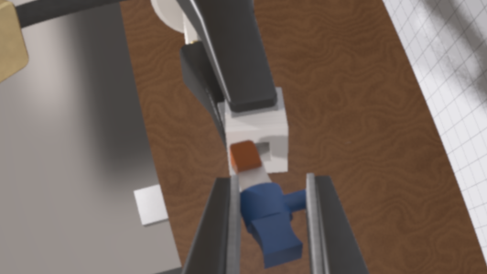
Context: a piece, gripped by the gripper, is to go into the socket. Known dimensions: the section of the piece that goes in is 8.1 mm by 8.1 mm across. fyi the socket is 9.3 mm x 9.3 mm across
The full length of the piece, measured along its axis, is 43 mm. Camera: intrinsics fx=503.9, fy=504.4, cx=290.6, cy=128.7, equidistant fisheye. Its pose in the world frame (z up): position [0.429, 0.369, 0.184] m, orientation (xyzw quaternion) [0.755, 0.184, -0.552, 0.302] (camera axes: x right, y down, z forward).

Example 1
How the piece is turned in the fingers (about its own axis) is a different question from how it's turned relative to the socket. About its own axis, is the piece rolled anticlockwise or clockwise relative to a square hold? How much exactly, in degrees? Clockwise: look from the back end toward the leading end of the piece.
1° clockwise
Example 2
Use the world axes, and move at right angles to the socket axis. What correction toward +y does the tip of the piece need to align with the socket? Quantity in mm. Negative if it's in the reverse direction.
-7
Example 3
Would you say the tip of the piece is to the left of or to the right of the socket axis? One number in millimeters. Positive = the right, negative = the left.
-6
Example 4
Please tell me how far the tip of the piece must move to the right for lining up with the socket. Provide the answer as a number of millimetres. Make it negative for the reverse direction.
6
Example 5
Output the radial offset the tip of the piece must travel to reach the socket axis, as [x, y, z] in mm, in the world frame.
[1.2, -7.2, -5.3]
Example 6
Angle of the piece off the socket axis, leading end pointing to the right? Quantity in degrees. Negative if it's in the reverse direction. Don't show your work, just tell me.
-13
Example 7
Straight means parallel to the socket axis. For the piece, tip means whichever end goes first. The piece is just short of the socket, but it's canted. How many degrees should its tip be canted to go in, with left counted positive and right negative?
-13°
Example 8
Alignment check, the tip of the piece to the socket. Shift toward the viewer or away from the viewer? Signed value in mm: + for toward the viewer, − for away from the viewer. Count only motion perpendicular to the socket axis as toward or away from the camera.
-7
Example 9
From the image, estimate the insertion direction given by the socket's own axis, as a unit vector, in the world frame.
[-0.98, 0.00, -0.21]
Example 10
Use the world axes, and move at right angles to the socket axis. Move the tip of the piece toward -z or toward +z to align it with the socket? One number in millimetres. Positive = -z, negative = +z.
5
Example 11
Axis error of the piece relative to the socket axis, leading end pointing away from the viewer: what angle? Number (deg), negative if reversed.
-6
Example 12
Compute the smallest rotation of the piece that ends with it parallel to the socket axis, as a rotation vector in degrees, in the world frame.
[-1, -13, 6]
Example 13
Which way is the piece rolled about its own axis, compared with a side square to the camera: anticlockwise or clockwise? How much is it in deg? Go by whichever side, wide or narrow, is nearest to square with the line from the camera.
12° clockwise
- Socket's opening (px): [257, 152]
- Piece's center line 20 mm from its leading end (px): [258, 194]
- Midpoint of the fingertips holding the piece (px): [273, 192]
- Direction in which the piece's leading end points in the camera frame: [-0.34, -0.69, 0.64]
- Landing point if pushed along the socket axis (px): [239, 139]
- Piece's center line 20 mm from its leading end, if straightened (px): [242, 192]
